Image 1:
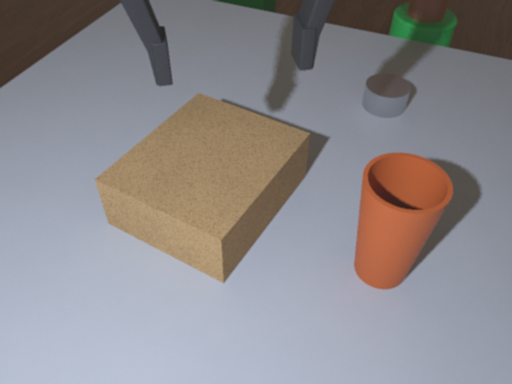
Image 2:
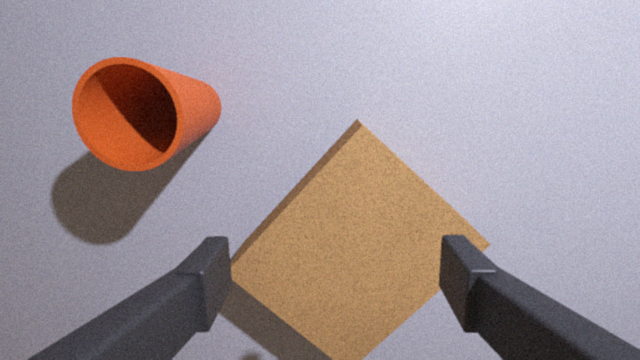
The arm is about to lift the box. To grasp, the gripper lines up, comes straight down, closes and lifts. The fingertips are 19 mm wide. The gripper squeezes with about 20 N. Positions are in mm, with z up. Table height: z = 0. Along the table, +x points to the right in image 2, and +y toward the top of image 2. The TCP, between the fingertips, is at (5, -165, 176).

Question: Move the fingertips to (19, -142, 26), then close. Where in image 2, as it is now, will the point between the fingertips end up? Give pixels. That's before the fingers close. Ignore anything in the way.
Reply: (352, 143)

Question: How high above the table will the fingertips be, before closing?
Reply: 26 mm

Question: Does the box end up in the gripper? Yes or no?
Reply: No

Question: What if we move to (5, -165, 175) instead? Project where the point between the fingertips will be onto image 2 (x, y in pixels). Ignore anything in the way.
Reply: (334, 261)

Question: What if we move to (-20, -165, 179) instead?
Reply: (268, 264)
